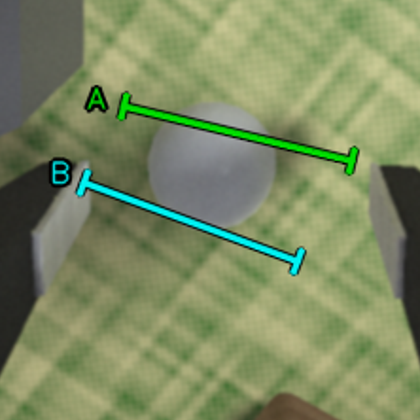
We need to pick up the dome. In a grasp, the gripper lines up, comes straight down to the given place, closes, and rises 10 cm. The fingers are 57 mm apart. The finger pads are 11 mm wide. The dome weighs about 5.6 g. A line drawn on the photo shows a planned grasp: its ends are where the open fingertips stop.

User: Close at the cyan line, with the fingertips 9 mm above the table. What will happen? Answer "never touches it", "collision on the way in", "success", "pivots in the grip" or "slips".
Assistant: slips
